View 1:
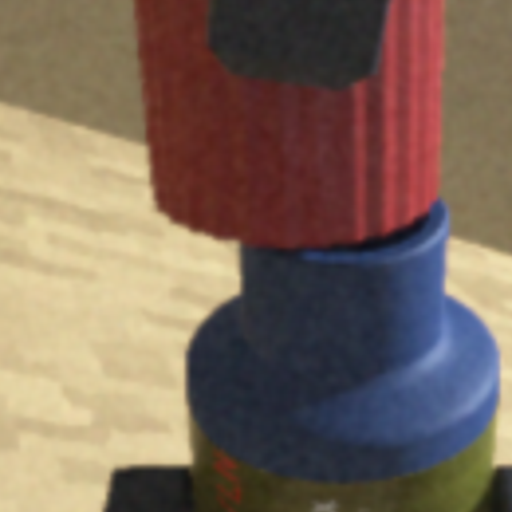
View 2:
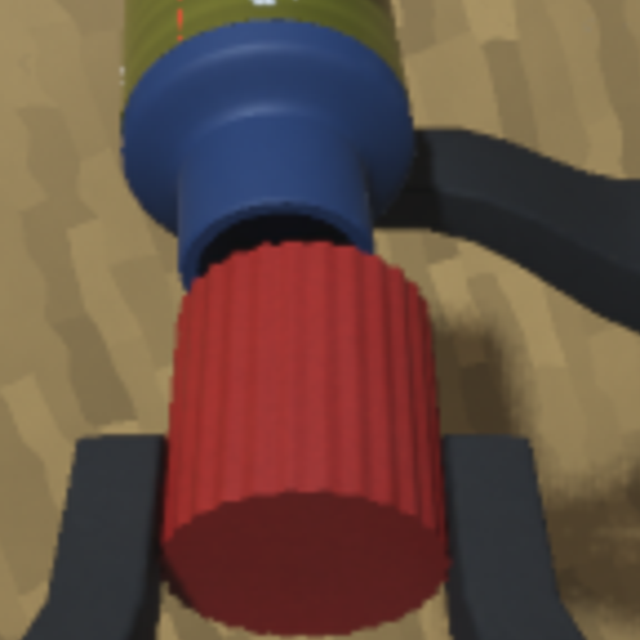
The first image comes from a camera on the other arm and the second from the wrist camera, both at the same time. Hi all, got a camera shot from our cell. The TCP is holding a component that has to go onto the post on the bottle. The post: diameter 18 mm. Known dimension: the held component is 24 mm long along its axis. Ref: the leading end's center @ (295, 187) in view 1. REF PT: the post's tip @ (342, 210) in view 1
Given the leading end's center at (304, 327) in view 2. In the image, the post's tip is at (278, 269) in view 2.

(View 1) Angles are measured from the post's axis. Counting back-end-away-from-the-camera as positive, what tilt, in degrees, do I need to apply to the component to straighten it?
-4 degrees
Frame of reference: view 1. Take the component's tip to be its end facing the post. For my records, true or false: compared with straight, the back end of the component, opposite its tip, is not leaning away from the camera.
False
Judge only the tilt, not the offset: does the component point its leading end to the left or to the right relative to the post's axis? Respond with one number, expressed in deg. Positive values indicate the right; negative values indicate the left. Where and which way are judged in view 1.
1
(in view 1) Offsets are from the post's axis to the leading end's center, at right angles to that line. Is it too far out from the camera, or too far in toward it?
Too far in toward the camera, 2 mm.
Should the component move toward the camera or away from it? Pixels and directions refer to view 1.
away
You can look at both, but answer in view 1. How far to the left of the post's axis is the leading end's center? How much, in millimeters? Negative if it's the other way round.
4
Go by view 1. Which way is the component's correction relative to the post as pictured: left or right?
Right
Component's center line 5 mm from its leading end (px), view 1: (293, 128)
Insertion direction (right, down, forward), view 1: [0.00, 0.85, 0.53]
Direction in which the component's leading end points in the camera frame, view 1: [0.01, 0.88, 0.47]
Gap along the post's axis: 3 mm
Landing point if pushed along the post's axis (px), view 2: (301, 297)
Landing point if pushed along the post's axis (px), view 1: (296, 225)
